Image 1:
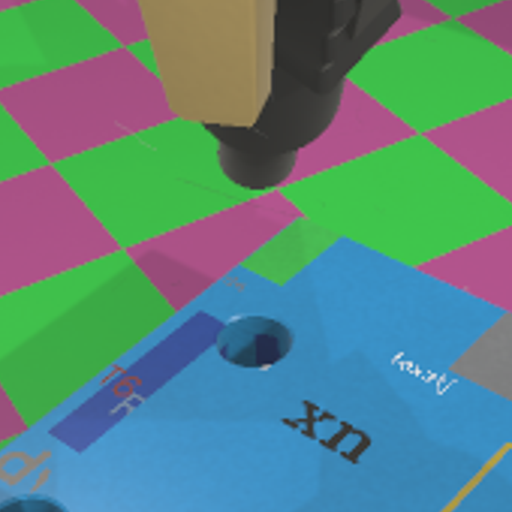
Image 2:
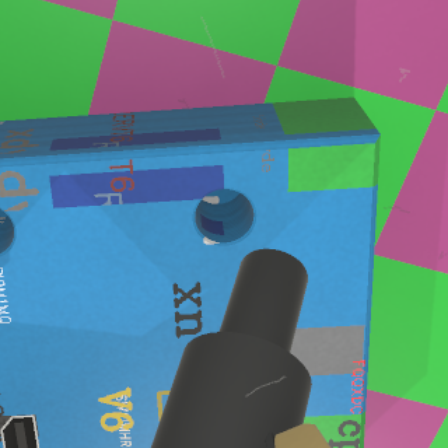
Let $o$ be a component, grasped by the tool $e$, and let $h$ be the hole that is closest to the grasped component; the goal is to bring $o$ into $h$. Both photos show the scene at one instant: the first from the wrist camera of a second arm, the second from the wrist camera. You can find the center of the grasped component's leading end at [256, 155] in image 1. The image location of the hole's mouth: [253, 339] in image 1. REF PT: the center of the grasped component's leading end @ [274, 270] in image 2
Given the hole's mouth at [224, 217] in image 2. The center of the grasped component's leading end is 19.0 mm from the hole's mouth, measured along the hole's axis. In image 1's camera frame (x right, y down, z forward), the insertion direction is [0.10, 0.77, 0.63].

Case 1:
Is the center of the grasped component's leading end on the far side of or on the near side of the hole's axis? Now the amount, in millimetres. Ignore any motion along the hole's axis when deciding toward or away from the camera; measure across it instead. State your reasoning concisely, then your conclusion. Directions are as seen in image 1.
Image 1: tip at [256, 155], hole at [253, 339]
Image 2: tip at [274, 270], hole at [224, 217]
Let g be the gap along the axis, d the offset away from image 1's camera, and s the offset to the right in image 1
s ≈ 1.1 mm
In image 1 it looks 17.0 mm out along the axis: 0.74 g + 0.68 d = 17.0
In image 2 it looks 6.5 mm out along the axis: 0.42 g - 0.52 d + 0.75 s = 6.5
Solving: g = 18.9 mm, d = 4.4 mm
=> 4.4 mm to the far side
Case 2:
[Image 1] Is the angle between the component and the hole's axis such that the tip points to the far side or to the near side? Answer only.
Far side
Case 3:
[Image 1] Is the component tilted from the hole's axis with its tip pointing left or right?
Left
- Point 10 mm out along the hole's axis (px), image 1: [249, 261]
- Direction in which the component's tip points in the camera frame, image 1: [0.03, 0.36, 0.93]
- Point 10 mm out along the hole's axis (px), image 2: [230, 252]
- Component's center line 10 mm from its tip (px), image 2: [253, 346]
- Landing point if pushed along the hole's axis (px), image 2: [256, 200]
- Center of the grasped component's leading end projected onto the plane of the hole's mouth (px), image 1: [263, 309]
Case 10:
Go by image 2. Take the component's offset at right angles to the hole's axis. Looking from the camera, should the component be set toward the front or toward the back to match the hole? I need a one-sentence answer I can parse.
It should be set toward the back.
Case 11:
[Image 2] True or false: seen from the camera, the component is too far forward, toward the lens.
True
